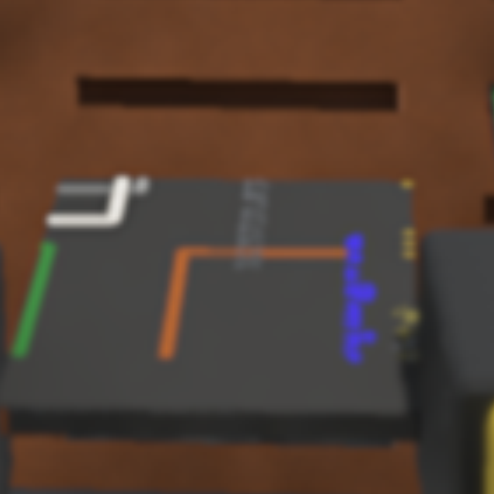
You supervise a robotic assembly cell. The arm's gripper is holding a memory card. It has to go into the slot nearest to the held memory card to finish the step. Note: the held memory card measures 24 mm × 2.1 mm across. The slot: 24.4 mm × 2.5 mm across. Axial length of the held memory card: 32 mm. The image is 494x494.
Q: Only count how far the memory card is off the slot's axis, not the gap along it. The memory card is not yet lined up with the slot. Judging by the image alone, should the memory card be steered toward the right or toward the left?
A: Toward the left
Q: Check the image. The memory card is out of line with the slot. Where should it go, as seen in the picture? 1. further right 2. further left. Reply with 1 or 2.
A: 2
